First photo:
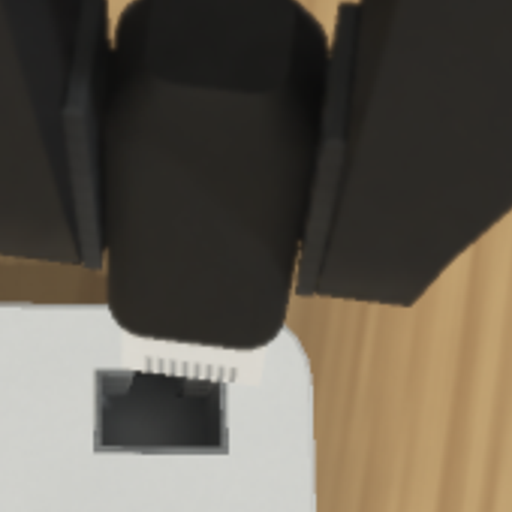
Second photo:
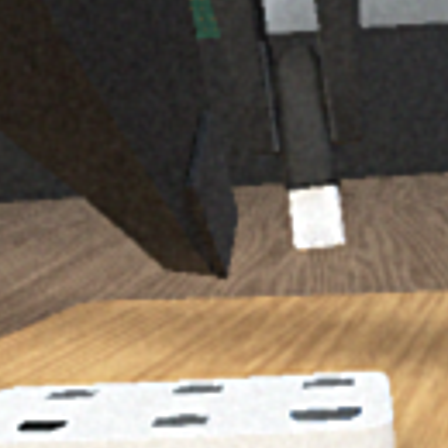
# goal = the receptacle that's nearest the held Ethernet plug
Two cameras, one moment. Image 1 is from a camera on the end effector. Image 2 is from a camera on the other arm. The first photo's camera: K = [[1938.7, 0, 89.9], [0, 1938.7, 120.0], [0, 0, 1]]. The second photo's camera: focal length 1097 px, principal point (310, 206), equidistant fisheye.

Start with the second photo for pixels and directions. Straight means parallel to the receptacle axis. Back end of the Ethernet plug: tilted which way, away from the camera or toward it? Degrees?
Away from the camera, 11°

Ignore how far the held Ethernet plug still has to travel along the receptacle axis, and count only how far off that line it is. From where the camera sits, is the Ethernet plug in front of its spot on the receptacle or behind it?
behind

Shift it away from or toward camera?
Toward

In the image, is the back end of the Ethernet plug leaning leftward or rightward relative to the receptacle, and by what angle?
Leftward, 3°

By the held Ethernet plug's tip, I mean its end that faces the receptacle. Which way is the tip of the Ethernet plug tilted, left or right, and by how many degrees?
Right, 3 degrees
